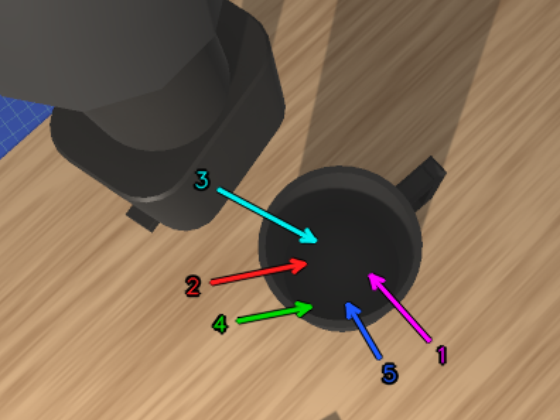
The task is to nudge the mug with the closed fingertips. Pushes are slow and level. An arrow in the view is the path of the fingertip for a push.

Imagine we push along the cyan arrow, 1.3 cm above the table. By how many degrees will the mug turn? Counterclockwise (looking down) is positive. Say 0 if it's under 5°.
0
